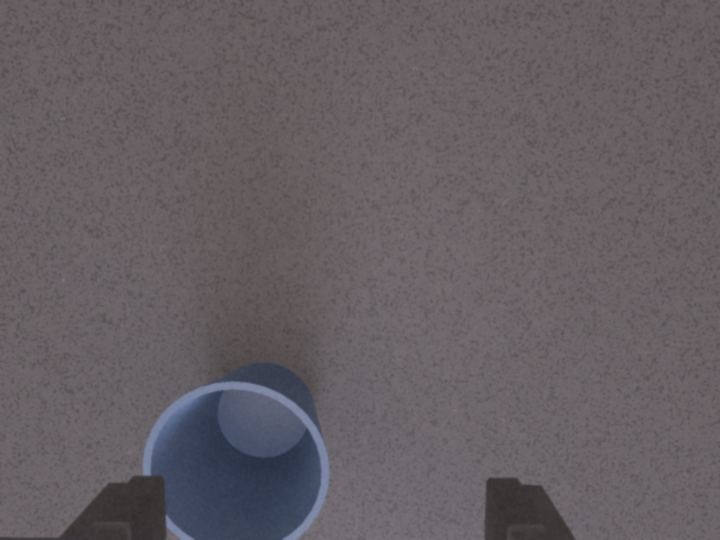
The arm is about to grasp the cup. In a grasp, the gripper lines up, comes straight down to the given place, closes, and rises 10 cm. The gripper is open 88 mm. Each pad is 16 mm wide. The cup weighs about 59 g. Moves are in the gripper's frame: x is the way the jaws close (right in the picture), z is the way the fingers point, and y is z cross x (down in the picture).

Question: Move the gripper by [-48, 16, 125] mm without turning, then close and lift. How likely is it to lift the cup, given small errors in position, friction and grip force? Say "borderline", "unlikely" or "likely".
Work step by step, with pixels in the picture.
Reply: Open fingertips: [163, 396] and [334, 397]
Their height above the table: 37 mm
Way in: clear.
The fingers overlap it by 33 mm from their tips.
Width at the pads: 77 mm
Once gripped, the pads press on it about 20° from head-on.
Weight: about 59 g
Center of mass: [253, 435], 24 mm horizontally from the middle of where it's gripped
The pads can hold that.
Answer: likely

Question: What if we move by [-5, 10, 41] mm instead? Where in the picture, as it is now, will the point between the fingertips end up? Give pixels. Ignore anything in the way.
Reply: [319, 468]

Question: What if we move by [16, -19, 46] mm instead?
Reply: [378, 385]

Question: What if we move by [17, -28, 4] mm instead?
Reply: [386, 406]

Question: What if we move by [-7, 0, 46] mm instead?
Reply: [314, 435]

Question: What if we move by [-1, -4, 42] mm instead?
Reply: [331, 429]

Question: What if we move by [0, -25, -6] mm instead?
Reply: [323, 432]

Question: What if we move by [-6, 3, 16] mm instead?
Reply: [310, 487]

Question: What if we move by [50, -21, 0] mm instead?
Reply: [508, 435]
